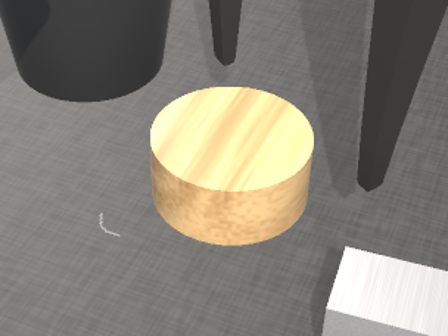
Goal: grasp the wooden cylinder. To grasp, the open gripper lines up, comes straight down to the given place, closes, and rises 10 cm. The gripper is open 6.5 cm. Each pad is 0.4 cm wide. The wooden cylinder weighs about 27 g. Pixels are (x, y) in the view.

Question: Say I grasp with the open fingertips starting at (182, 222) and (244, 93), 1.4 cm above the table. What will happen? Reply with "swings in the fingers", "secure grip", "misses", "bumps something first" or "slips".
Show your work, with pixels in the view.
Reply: Way in: clear.
The fingers overlap it by 0.8 cm from their tips.
Width at the pads: 4.9 cm
Once gripped, the pads press on it about 5° from head-on.
Weight: about 27 g
Center of mass: (230, 163), 0.5 cm horizontally from the middle of where it's gripped
The pads can hold that.
Answer: secure grip
